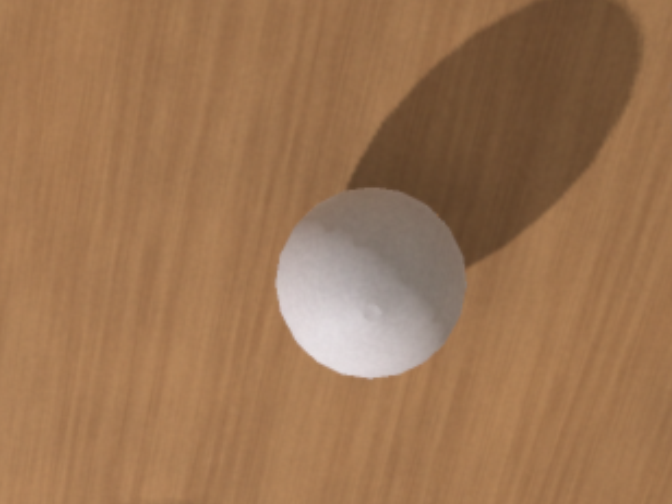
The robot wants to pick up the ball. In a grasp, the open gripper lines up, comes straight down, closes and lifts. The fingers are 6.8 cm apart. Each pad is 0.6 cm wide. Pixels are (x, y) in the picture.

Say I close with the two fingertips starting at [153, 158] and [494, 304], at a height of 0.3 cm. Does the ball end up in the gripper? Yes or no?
Yes
